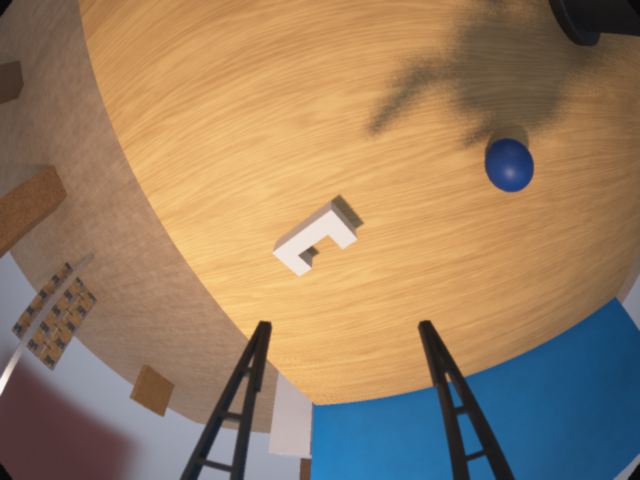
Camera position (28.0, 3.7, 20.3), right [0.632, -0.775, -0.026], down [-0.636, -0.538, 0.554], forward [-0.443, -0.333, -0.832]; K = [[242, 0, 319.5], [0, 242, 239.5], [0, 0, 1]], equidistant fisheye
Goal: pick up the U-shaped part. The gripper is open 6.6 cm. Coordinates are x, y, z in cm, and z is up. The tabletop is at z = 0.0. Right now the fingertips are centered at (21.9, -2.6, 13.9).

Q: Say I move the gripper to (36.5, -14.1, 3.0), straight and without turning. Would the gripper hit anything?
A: Yes

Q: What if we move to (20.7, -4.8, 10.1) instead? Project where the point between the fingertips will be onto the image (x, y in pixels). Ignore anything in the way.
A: (357, 298)

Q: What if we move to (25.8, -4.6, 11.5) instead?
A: (428, 260)

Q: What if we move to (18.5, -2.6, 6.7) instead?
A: (309, 266)
